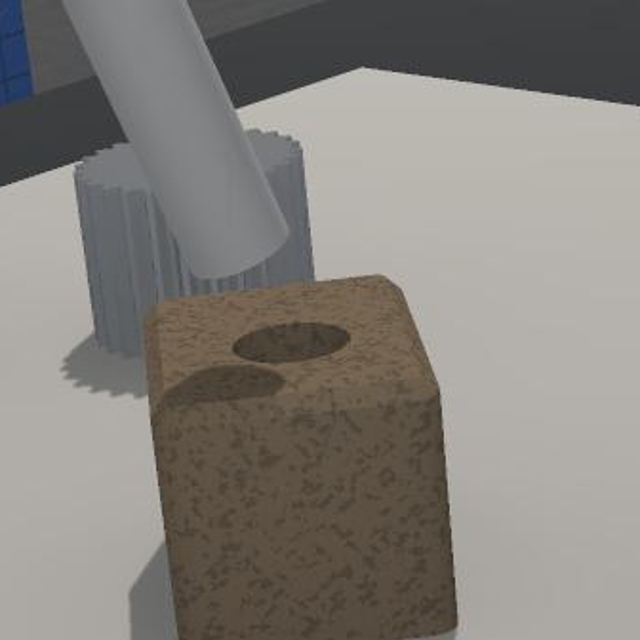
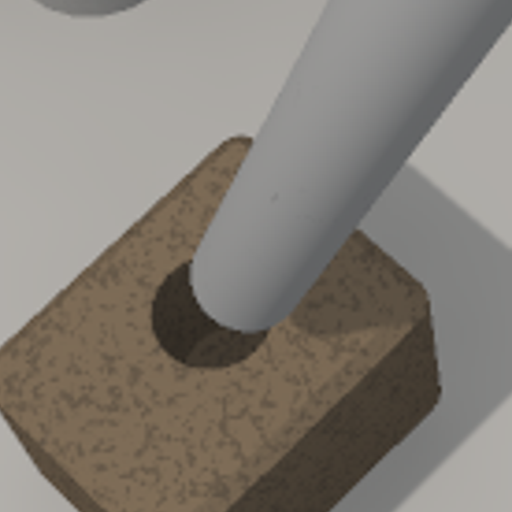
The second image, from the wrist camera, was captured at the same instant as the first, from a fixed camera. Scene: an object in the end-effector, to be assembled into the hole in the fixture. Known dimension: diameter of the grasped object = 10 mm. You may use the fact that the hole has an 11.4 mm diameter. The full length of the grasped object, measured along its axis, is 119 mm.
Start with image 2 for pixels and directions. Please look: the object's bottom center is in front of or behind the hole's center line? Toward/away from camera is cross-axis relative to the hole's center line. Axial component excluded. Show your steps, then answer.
Image 2: bottom at (247, 276), hole at (212, 311)
Image 1: bottom at (239, 250), hole at (291, 342)
Let g be the gap along the axis, d the offset away from image 2's camera, and s the offset to the right in image 2
s ≈ 4.0 mm
In image 2 it looks 1.9 mm out along the axis: 0.4 g + 0.92 d - 0.02 s = 1.9
In image 1 it looks 9.0 mm out along the axis: 0.94 g - 0.13 d - 0.3 s = 9.0
Solving: g = 10.5 mm, d = -2.4 mm
Answer: in front

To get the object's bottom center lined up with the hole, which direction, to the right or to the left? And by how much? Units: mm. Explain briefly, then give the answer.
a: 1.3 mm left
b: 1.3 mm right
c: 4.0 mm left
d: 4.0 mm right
Bottom at (247, 276), hole at (212, 311)
Gap along the axis ≈ 10.5 mm
Pushed straight in, it lands at (261, 321)
Its miss has a component of 43.6 px to the right
Scale that way ≈ 10.94 px/mm
Offset = 43.6 / 10.94 = 4.0 mm
Answer: c

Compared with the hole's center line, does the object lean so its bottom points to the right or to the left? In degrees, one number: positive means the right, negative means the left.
-13

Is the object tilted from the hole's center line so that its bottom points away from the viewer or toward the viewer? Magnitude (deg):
away, 13°
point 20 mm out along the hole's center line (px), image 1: (270, 139)
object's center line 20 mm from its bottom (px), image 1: (152, 60)
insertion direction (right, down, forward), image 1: [0.09, 0.91, 0.41]
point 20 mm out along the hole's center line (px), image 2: (179, 221)
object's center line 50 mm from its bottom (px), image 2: (366, 89)
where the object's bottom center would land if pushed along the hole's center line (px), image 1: (251, 355)
